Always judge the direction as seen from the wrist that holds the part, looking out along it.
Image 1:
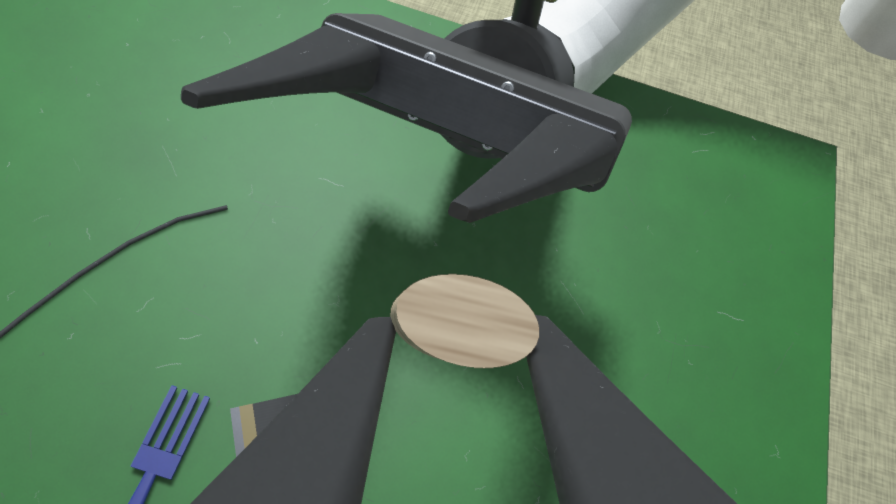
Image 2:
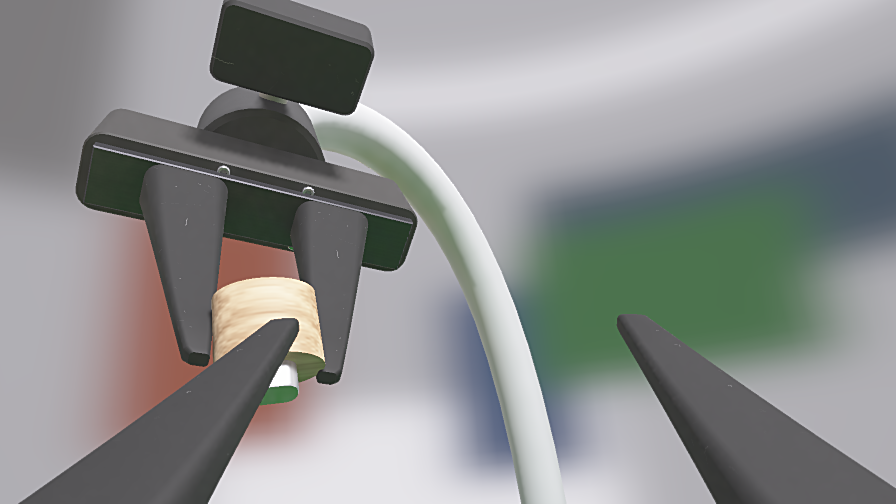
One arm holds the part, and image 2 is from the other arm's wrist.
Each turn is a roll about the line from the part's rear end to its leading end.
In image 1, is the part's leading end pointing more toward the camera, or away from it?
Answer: Away
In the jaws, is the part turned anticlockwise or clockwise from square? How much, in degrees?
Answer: Clockwise, 13°
